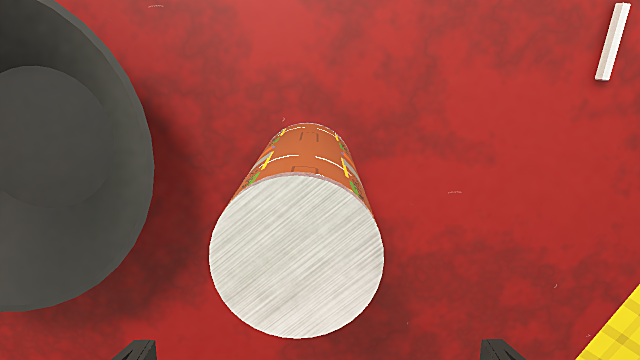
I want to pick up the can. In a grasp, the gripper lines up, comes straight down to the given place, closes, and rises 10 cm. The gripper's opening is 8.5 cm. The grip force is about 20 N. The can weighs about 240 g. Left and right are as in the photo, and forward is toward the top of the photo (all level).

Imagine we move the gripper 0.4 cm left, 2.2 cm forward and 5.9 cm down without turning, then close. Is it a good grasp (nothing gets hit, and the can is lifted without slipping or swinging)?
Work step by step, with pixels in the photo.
Open fingertips: (196, 208) and (421, 208)
Their height above the table: 9.8 cm
Way in: clear.
The fingers overlap it by 3.6 cm from their tips.
Width at the pads: 5.3 cm
Once gripped, the pads press on it about 5° from head-on.
Weight: about 240 g
Center of mass: (303, 199), 0.5 cm horizontally from the middle of where it's gripped
The pads can hold that.
Answer: Yes

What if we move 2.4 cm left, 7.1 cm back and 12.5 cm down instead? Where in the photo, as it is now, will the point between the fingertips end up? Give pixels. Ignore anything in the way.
(275, 330)
